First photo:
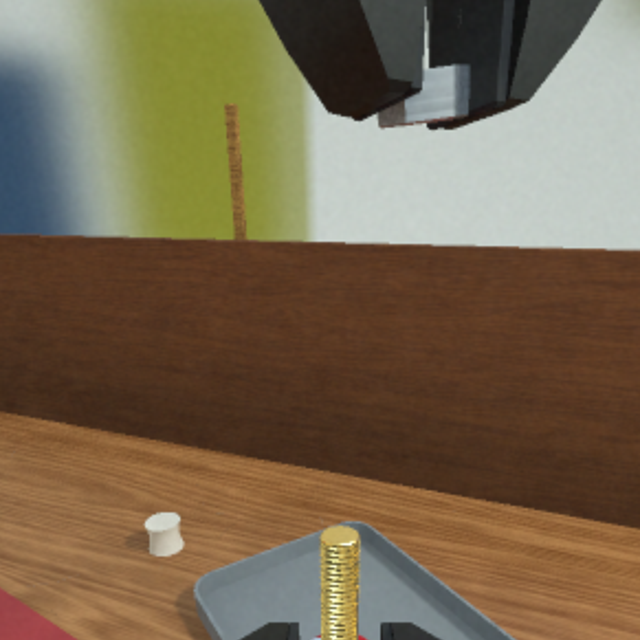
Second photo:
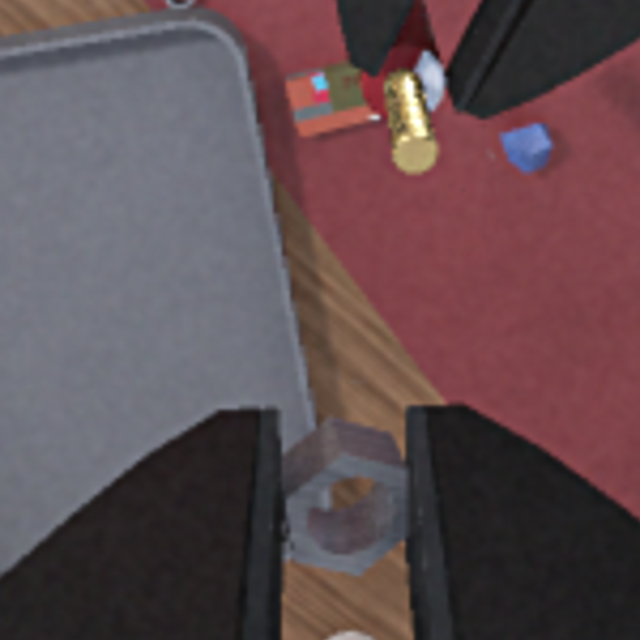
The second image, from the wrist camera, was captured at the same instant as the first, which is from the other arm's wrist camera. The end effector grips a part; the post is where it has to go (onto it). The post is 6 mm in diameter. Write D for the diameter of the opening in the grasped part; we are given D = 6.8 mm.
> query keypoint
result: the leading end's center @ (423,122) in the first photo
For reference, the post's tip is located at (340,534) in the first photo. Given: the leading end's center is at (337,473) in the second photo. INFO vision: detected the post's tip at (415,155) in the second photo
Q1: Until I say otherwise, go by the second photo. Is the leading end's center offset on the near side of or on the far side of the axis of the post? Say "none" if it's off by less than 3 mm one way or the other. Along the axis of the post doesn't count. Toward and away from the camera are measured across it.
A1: none

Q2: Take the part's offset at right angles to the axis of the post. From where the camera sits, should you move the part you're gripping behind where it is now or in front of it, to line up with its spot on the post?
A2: Behind

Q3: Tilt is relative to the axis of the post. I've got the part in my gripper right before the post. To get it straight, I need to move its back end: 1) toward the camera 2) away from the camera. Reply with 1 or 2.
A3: 2
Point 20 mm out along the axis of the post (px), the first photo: (340,402)
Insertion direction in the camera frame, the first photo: [0.00, 0.95, 0.31]
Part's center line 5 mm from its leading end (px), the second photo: (351,515)
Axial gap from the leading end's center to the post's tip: 54.2 mm
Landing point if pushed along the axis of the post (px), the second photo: (331,152)
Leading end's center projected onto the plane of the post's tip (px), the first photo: (405,521)
